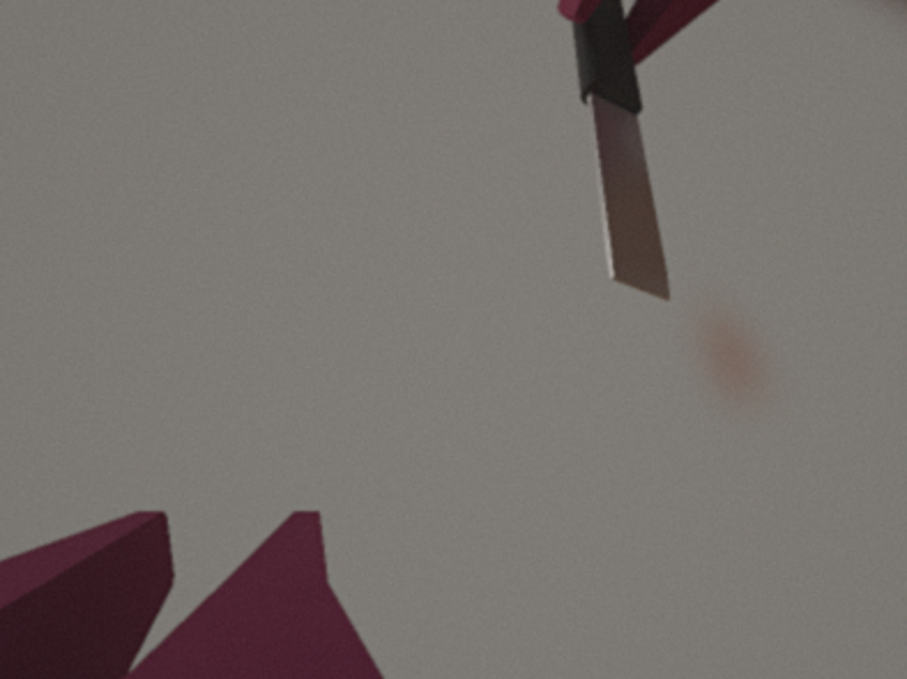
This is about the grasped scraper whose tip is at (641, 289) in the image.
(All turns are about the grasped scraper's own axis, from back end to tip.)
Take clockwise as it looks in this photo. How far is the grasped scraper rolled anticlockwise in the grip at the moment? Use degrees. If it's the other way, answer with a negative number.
12
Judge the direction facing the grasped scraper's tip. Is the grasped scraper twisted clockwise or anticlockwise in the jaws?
Anticlockwise
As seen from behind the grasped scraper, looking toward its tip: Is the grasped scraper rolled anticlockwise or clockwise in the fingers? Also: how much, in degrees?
12° clockwise
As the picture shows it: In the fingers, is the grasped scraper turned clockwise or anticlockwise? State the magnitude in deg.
12° anticlockwise
